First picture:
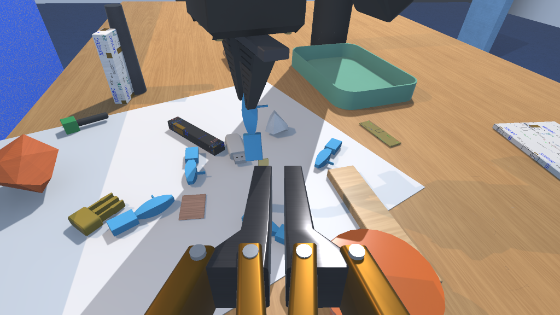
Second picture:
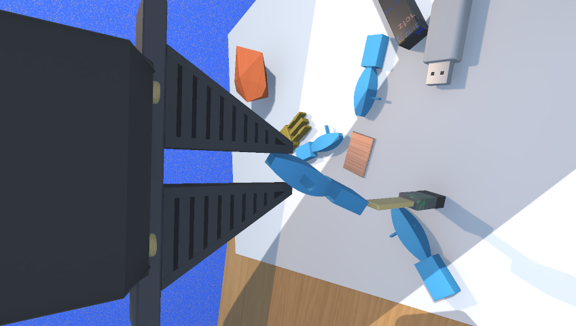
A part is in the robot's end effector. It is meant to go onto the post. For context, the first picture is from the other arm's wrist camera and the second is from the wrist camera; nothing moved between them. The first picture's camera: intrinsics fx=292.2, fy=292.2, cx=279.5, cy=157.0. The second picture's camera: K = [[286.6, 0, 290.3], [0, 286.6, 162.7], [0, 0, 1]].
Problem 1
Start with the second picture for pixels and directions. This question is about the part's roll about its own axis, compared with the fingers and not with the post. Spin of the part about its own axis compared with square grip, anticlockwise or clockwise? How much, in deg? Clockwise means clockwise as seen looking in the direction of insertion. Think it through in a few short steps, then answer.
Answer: Across its leading end, its midline runs from [351, 208] to [360, 195]
Square in the fingers, that would run from [353, 209] to [357, 194]
So it's rolled about 24° clockwise
=> clockwise, 24°
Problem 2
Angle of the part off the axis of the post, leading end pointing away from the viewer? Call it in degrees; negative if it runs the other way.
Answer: +8
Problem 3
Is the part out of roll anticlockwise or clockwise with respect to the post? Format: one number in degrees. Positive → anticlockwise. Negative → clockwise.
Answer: -13
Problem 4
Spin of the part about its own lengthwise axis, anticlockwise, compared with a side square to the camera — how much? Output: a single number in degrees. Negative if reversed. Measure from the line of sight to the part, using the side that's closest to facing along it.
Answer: -10
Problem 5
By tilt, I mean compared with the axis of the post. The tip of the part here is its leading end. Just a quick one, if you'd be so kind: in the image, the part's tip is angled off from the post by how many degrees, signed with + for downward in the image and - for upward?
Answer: +19°
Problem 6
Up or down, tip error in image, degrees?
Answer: Down 19°
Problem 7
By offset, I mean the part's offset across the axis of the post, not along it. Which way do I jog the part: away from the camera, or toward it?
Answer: toward
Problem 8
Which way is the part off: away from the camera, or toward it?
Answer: away
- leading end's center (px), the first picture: [254, 159]
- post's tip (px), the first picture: [263, 159]
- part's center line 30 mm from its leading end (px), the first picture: [250, 120]
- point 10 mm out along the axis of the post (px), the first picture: [263, 148]
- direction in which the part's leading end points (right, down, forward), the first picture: [0.06, 0.95, 0.31]
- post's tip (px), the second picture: [371, 205]
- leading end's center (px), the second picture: [355, 202]
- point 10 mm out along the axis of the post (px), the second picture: [356, 206]
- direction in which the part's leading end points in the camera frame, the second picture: [0.72, 0.37, 0.59]
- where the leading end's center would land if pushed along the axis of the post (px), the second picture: [358, 201]
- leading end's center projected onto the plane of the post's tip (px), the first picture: [254, 161]
